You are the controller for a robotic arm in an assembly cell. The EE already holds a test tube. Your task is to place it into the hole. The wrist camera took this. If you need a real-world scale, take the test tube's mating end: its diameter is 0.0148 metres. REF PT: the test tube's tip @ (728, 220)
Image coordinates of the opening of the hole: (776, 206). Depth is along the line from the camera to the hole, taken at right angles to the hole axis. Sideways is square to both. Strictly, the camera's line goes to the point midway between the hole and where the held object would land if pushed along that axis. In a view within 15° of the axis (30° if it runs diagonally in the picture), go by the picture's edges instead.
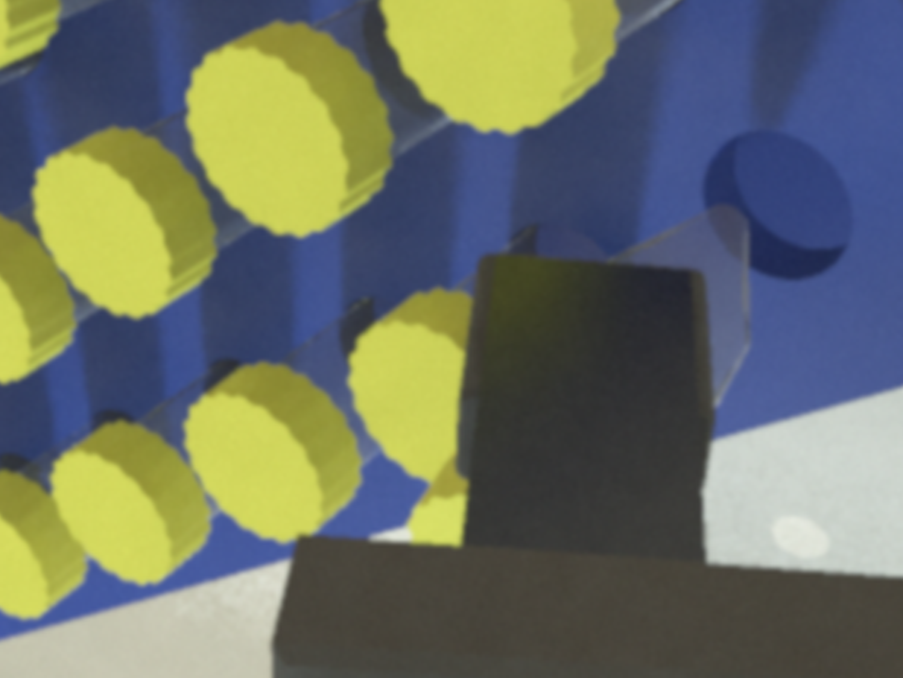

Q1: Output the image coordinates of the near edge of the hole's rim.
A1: (826, 158)
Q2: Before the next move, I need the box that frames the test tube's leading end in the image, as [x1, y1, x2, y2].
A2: [710, 204, 747, 235]
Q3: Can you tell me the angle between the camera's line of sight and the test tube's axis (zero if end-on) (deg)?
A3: 46
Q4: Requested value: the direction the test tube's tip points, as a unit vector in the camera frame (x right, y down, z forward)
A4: [0.41, -0.66, 0.63]
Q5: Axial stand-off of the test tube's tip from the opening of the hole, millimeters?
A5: 3.4 mm
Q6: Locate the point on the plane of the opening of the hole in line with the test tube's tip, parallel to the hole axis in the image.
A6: (744, 205)
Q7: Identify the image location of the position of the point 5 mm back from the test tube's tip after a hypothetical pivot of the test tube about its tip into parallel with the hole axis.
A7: (704, 243)
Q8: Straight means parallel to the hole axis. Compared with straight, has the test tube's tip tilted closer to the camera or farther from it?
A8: Closer to the camera.
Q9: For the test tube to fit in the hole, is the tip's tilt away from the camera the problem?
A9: No
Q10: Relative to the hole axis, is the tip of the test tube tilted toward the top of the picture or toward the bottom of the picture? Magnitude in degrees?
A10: 11 degrees up
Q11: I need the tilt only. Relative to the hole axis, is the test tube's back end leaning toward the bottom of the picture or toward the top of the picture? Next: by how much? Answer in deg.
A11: 11 degrees down
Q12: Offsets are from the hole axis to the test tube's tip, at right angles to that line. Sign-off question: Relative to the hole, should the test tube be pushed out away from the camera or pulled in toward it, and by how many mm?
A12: In toward the camera, 2.5 mm
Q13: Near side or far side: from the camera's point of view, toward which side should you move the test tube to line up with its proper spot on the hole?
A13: Near side
